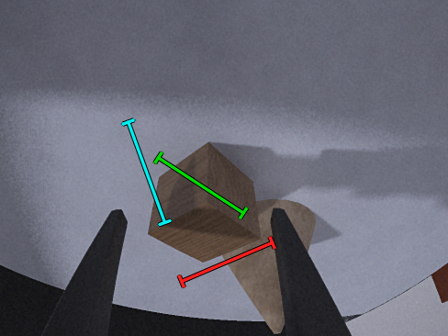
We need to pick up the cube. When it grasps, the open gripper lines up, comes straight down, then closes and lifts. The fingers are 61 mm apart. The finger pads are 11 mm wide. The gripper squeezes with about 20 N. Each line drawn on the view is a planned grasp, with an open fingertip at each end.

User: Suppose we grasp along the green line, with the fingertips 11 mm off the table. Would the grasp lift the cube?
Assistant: Yes.
